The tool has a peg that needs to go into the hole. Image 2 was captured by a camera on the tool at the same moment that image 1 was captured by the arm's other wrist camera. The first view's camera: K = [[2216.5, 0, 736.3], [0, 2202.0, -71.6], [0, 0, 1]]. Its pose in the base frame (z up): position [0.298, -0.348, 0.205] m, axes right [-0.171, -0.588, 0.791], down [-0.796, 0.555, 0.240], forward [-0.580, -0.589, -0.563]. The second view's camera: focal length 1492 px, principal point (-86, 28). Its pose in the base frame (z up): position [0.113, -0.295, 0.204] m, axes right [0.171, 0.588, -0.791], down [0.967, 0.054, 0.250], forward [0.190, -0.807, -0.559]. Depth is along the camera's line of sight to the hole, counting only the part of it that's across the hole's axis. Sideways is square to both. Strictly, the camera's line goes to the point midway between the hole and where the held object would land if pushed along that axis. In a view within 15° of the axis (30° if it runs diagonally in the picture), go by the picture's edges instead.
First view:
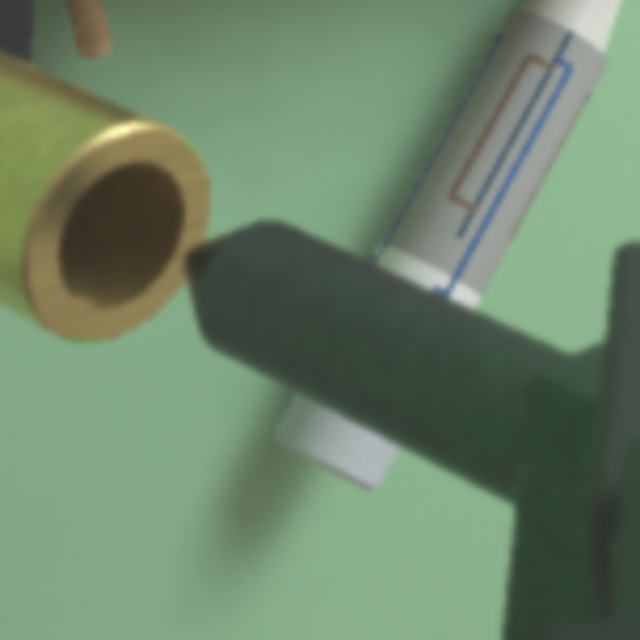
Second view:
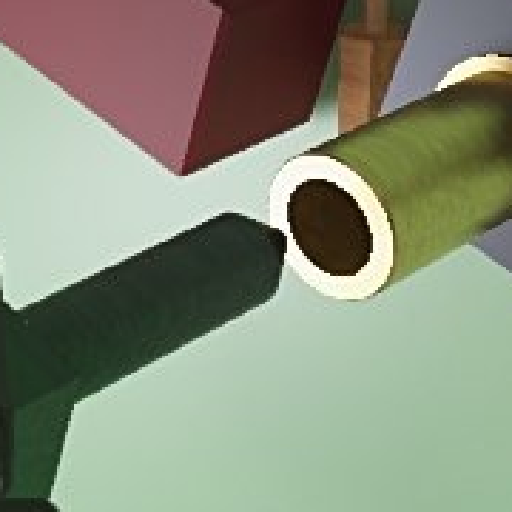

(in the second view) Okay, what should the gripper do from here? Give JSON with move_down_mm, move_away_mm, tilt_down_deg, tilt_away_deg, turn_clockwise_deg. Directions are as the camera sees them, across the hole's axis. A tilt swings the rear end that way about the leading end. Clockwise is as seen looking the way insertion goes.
{"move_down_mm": 1.4, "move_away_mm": -0.8, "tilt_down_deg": 0, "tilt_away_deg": 0, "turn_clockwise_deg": 0}
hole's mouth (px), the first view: (123, 234)
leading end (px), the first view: (196, 259)
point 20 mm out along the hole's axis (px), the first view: (286, 316)
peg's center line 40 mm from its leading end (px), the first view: (562, 438)
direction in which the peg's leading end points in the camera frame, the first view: [-0.79, -0.24, 0.56]
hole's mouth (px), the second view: (328, 227)
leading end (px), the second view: (280, 239)
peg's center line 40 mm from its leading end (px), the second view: (32, 363)
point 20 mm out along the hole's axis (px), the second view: (218, 284)
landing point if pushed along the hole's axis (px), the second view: (318, 219)
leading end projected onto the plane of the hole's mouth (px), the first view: (138, 231)
